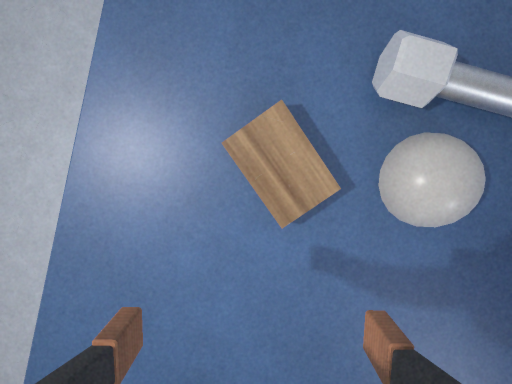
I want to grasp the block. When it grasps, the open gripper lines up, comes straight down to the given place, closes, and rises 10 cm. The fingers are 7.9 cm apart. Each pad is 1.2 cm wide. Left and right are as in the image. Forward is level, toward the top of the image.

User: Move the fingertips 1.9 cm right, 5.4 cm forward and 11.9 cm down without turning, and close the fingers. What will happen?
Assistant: It's held firmly, and lifts cleanly.

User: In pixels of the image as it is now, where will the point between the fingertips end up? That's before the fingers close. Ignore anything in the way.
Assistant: (279, 164)

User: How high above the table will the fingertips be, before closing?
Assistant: 1.4 cm

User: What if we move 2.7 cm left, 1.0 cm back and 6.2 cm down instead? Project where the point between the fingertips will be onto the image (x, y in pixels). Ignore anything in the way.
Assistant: (206, 279)

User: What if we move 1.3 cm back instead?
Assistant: (253, 361)

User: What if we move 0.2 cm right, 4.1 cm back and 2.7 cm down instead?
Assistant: (258, 374)

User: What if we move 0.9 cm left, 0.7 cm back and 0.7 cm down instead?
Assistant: (229, 332)
